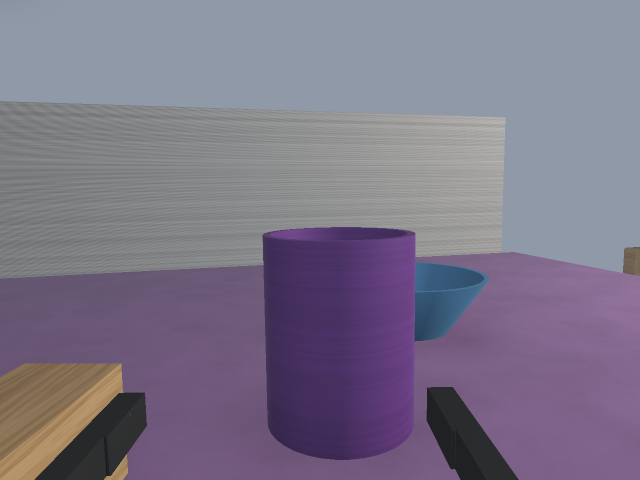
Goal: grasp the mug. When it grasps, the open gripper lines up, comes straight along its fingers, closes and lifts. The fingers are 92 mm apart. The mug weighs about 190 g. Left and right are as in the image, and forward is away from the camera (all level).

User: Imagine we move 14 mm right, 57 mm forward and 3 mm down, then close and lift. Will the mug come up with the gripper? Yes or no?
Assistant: Yes
